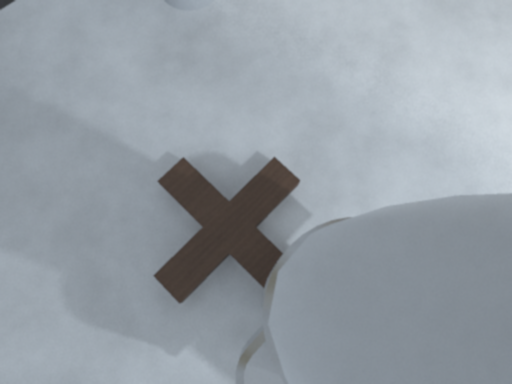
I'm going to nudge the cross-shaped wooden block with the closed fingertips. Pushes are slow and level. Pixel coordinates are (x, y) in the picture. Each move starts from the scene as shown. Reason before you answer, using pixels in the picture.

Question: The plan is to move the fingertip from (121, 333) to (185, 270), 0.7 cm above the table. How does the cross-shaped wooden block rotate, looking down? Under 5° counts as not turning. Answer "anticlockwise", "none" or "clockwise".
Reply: Center of mass: (229, 227)
The line of the push goes through the center of mass.
That leaves almost no lever to turn it.
Answer: none

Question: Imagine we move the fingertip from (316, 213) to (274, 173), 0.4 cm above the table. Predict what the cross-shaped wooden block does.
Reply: Center of mass: (229, 227)
Looking along the push, its line passes 5.4 cm right of the center of mass.
Pushing on the right turns it counterclockwise.
Answer: It slides, and turns counterclockwise by about 20° (seen from above).
